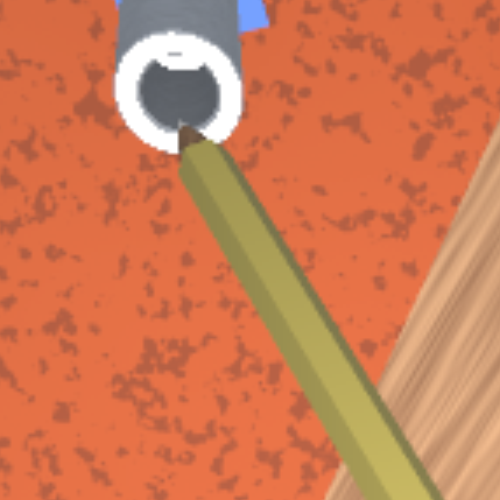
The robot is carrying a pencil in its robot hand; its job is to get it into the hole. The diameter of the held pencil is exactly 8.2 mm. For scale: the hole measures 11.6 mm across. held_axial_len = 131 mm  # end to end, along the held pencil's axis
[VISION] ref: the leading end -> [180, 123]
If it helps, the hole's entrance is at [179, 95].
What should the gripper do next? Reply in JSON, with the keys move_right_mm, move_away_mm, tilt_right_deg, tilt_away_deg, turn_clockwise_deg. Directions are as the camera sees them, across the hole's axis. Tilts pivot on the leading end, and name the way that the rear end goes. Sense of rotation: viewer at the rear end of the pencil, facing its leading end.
{"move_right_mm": -0.1, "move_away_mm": -0.7, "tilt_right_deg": -18, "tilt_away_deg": -5, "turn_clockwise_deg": 0}
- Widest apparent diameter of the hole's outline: 80 px
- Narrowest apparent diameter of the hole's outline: 72 px
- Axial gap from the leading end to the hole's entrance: 8 mm
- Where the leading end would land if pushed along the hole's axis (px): [180, 99]
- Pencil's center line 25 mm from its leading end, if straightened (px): [179, 205]
